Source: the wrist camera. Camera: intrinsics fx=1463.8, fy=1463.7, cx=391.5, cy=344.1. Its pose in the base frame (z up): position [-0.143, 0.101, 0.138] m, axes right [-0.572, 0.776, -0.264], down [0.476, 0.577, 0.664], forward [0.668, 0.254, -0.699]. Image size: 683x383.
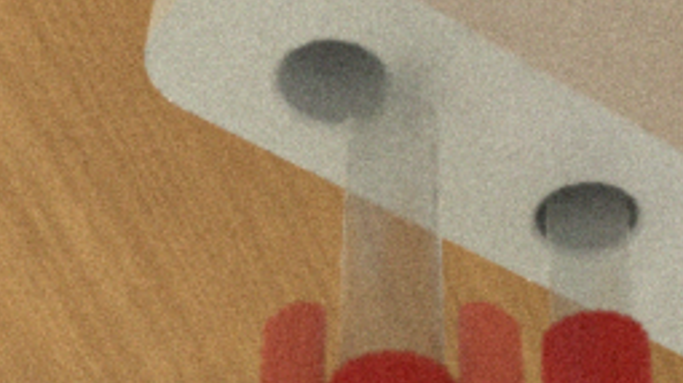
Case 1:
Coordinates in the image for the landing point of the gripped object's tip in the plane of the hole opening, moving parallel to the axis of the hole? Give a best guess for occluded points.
[392, 97]

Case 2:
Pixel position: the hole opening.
[332, 86]

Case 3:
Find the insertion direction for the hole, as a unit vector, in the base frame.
[0.00, -0.28, -0.96]

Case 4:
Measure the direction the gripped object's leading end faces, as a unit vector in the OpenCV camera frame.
[0.00, -0.70, 0.71]

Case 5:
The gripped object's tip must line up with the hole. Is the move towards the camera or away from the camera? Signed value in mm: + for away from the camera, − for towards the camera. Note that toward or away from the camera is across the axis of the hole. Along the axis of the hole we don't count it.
-0.8

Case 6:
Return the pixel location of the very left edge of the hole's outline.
[276, 82]

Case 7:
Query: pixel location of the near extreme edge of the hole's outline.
[334, 43]

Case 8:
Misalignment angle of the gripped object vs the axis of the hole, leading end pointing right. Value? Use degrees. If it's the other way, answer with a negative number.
-1.3

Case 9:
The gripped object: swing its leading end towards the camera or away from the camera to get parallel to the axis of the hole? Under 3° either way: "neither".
Towards

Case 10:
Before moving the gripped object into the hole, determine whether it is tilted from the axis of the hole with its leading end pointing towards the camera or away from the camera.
Away

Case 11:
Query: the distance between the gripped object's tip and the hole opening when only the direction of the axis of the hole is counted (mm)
2.9 mm

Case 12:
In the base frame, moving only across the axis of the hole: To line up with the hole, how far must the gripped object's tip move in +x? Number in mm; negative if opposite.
2.2

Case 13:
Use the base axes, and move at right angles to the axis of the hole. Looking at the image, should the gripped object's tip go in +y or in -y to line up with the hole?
-y

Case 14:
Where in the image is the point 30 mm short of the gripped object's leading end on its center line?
[391, 346]

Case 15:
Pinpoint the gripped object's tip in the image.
[391, 118]
